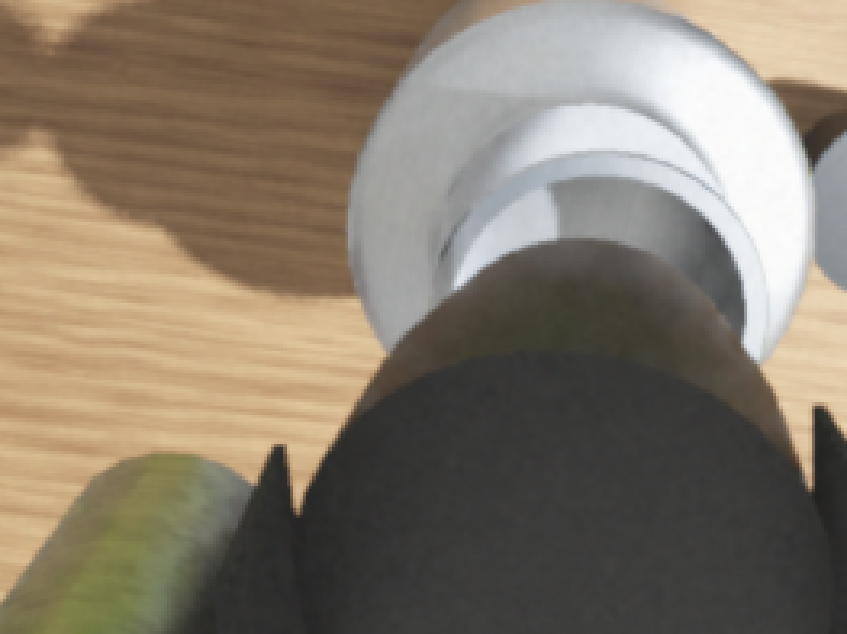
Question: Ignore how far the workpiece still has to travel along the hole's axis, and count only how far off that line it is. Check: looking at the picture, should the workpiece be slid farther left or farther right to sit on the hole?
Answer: Farther right

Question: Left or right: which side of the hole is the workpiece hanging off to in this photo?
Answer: left

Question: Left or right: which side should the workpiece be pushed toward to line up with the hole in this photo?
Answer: right

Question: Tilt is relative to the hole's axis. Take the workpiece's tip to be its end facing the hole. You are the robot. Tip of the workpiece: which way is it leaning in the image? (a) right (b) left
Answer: a

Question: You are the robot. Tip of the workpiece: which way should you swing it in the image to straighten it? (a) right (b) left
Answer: b

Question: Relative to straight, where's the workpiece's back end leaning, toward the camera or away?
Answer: It's leaning away from the camera.

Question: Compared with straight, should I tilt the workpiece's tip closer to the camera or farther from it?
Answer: Farther from the camera.

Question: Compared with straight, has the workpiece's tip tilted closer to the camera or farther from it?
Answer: Closer to the camera.

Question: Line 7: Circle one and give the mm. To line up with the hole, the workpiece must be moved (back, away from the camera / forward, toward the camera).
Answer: Back, away from the camera, 5.5 mm

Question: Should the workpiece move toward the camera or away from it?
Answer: away
